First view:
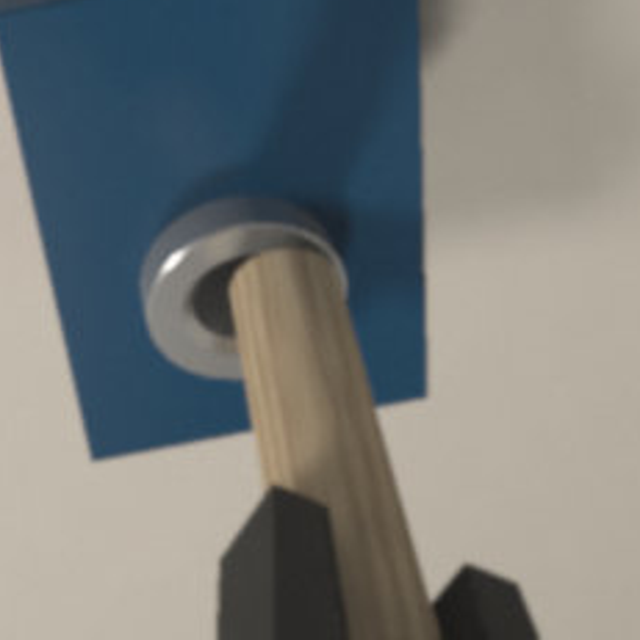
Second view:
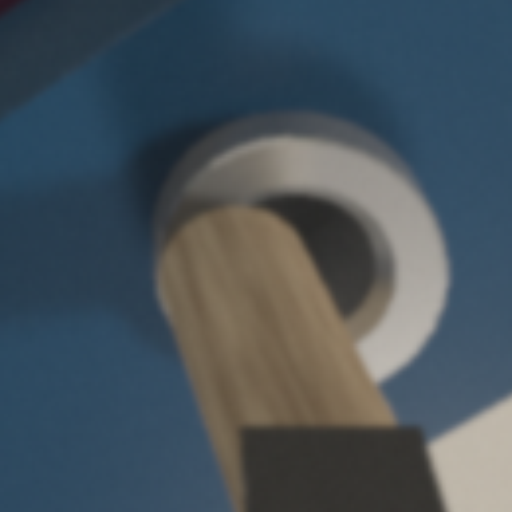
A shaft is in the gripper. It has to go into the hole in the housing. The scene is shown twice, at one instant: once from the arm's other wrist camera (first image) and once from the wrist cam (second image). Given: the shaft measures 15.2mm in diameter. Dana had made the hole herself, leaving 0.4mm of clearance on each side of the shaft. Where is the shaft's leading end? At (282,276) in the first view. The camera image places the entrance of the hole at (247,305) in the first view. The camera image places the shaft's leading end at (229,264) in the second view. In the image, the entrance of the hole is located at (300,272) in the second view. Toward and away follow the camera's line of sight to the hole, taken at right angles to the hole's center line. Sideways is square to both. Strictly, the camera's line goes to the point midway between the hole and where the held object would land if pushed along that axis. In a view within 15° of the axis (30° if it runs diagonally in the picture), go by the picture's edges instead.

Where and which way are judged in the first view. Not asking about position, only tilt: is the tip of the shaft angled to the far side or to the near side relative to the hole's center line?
Near side
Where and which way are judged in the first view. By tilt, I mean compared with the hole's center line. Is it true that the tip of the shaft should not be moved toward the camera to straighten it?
Yes
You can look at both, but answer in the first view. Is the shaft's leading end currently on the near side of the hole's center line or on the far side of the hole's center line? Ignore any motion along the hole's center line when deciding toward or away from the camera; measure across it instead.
Near side
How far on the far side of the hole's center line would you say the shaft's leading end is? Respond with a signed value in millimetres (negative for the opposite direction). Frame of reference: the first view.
-4.2
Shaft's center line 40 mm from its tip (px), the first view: (343,552)
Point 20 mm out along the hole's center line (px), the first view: (285,415)
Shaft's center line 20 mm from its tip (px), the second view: (280,384)
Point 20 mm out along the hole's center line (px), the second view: (330,387)
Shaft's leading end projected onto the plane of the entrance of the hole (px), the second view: (228,259)
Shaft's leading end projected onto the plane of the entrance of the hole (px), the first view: (280,271)
